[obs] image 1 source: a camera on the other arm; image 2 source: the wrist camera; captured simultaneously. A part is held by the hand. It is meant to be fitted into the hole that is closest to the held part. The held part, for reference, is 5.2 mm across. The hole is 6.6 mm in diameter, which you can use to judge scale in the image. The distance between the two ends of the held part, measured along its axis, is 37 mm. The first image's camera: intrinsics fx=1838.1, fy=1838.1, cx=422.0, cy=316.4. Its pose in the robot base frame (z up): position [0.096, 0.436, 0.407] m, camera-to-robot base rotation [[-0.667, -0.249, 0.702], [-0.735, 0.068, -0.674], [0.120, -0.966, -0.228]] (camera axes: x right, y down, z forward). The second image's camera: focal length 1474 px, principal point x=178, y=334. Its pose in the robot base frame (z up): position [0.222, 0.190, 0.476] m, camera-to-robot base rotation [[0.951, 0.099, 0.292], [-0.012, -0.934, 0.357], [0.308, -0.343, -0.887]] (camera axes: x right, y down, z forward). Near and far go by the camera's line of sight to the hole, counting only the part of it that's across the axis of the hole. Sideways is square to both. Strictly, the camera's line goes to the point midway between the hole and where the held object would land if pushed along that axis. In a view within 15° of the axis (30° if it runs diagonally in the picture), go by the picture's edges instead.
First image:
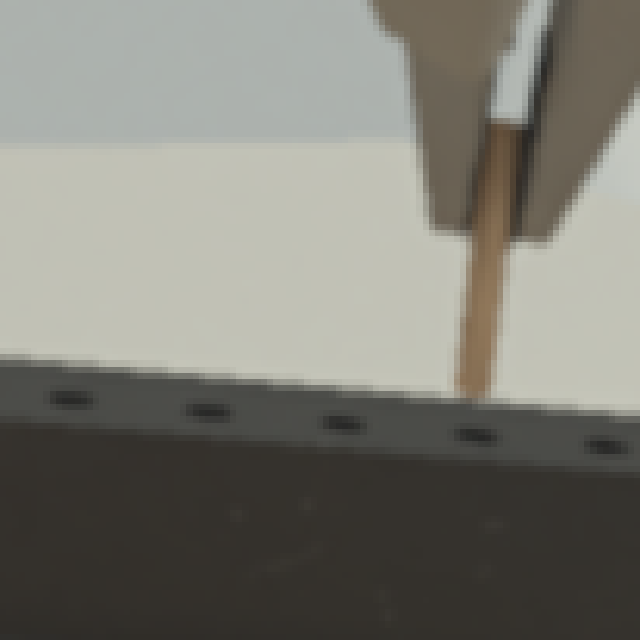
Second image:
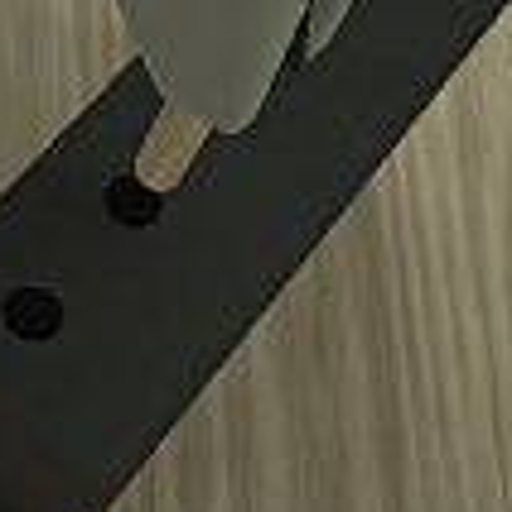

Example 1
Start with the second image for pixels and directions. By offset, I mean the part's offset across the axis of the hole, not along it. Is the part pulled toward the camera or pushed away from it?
pushed
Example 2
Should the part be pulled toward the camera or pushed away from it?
pulled
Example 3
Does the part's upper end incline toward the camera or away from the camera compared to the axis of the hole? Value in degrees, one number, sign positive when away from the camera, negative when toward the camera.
2
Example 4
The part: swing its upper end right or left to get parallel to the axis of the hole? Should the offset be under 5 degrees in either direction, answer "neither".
neither
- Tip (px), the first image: x=472, y=391
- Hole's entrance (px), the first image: x=476, y=435
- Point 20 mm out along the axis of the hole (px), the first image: x=495, y=292
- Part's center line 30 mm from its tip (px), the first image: x=497, y=175
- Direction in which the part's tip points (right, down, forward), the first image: [-0.10, 0.96, 0.28]
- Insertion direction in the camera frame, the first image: [-0.12, 0.97, 0.23]
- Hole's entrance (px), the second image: x=133, y=200
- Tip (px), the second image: x=157, y=169
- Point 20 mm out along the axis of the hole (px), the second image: x=190, y=114
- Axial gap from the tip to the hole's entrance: 6 mm
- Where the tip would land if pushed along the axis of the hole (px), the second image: x=141, y=193
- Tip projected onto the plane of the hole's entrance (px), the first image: x=466, y=433
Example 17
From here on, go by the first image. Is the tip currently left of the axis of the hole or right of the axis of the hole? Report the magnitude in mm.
Left, 1 mm
